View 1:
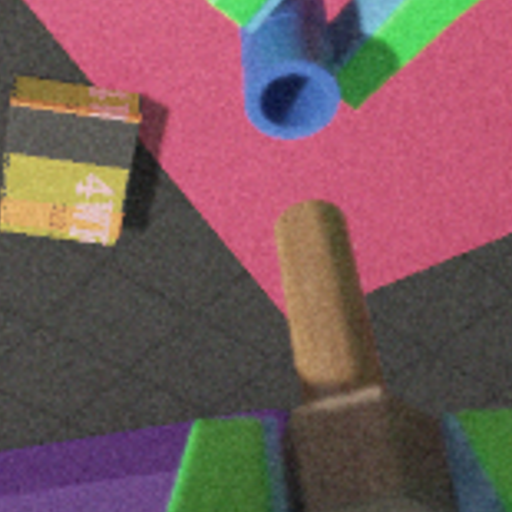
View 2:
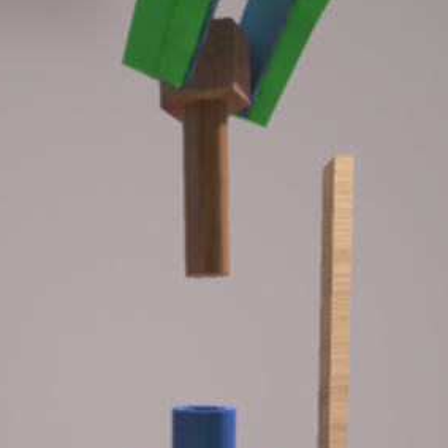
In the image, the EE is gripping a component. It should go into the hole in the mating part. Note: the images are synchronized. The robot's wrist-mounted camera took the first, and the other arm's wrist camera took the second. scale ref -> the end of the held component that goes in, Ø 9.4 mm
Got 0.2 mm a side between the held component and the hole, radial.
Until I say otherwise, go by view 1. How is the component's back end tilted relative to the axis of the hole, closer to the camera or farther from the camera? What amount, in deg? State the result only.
Closer, 1°
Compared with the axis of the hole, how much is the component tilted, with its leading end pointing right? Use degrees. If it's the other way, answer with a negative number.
-3
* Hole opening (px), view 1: (291, 101)
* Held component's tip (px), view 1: (310, 227)
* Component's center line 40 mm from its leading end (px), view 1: (362, 486)
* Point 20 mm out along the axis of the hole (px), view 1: (301, 191)
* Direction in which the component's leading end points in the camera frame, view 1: [-0.05, -0.70, 0.72]
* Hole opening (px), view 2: (203, 408)
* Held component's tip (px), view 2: (207, 275)
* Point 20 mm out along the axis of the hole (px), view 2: (204, 315)
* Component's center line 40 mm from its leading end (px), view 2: (204, 77)
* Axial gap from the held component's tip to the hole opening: 28 mm
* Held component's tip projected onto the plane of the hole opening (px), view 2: (206, 408)
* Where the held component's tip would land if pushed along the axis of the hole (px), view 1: (295, 94)
